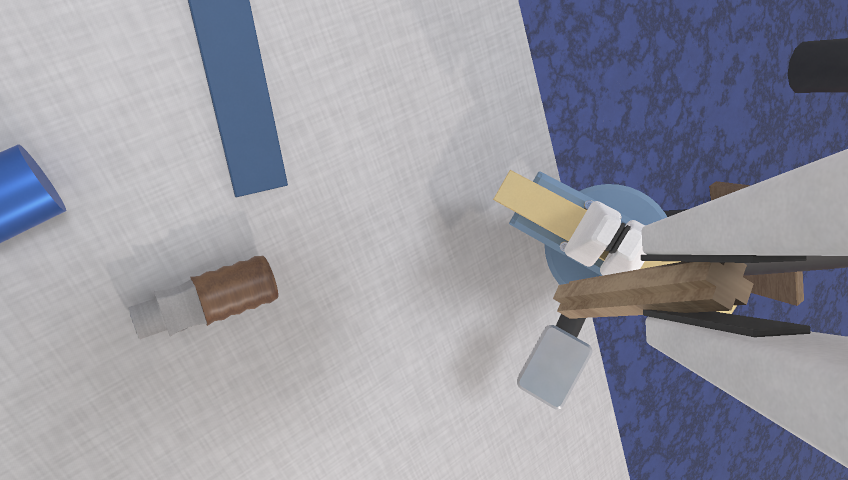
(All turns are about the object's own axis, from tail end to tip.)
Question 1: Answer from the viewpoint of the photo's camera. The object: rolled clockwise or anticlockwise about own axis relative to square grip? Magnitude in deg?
Clockwise, 31 deg
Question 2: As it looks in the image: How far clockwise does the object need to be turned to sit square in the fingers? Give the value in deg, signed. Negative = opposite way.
-31
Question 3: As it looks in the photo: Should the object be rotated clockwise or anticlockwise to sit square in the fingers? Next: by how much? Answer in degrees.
Anticlockwise, 31 deg
